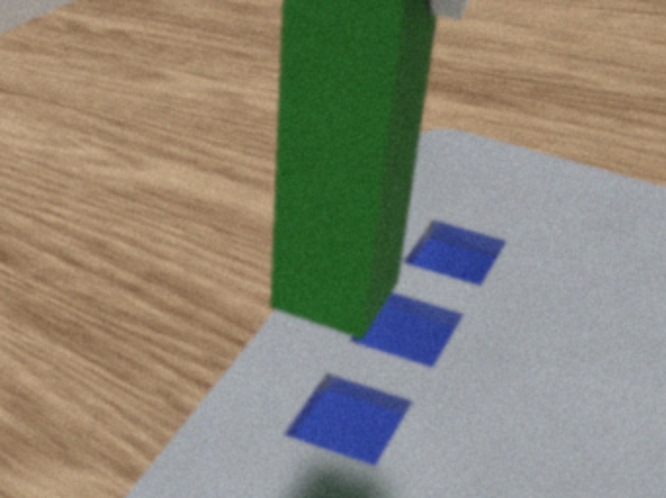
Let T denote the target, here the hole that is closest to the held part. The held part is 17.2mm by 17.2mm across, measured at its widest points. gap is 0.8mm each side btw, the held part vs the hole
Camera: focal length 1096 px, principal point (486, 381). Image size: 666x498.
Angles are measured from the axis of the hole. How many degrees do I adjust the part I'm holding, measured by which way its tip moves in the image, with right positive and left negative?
4°

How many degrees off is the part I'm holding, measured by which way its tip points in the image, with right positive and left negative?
-4°

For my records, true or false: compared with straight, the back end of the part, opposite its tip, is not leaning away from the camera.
True

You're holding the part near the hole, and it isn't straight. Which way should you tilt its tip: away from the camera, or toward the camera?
toward

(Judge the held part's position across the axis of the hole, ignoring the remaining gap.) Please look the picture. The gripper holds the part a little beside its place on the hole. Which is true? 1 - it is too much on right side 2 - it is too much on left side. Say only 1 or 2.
2

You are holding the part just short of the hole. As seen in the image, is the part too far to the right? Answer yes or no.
No

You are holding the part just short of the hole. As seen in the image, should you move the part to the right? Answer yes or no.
Yes

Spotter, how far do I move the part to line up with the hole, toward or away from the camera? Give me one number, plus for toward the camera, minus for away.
+3 mm

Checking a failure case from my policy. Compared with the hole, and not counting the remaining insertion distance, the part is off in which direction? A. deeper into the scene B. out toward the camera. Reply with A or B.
A

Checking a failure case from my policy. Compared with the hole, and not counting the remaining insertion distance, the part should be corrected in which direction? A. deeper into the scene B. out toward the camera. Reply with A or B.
B
